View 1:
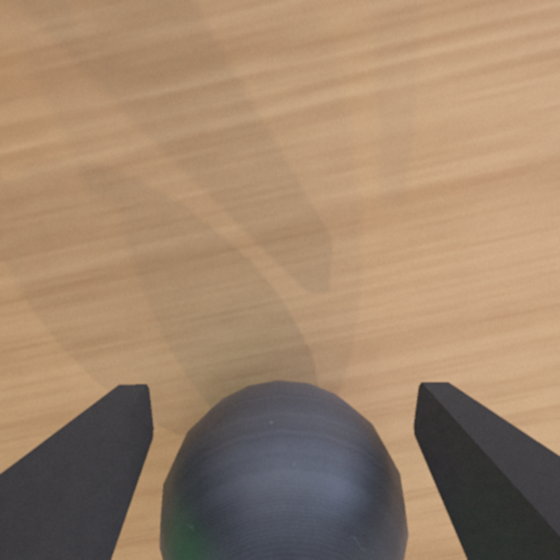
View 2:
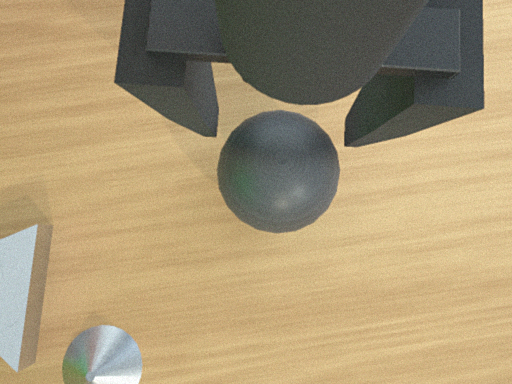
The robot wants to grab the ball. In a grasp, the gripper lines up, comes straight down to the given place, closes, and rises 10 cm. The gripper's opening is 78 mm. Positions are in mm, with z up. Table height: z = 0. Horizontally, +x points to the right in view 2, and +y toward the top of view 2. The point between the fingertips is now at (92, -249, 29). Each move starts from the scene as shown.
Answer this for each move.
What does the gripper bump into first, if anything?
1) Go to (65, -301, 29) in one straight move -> The ball
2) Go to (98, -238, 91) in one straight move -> Nothing
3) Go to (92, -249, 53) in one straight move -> Nothing
